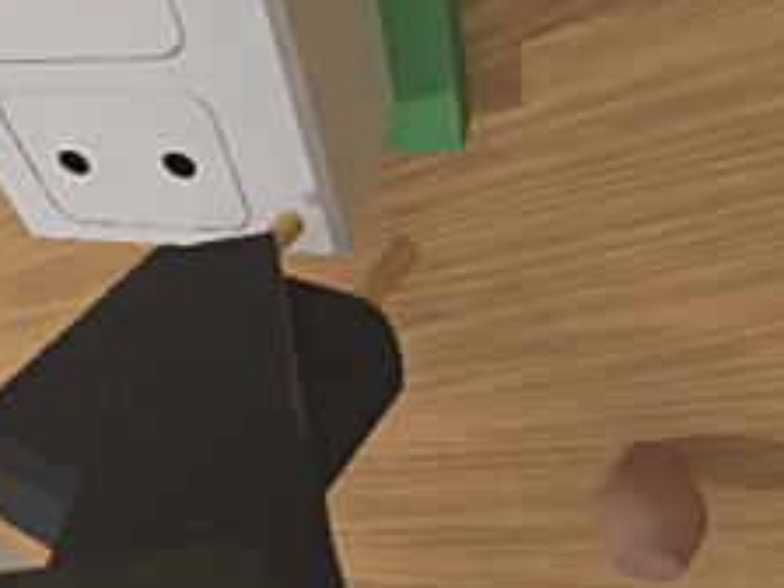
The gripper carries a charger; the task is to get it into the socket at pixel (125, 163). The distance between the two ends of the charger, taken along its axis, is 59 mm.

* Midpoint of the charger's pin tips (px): (349, 233)
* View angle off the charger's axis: 49°
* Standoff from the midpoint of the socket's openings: 6 mm
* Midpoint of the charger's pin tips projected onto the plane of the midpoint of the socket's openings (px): (357, 205)
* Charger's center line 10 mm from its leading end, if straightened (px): (332, 286)
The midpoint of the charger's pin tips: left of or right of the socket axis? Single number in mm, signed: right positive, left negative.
35
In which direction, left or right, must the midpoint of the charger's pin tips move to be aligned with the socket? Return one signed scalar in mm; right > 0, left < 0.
-35
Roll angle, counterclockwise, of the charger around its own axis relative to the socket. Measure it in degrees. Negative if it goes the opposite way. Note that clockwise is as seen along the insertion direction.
2
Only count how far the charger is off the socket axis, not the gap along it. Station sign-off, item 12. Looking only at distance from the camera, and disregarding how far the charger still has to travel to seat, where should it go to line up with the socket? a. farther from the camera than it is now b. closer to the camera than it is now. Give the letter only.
a
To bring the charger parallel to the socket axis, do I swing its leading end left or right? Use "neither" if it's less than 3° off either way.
Left
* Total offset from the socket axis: 37 mm
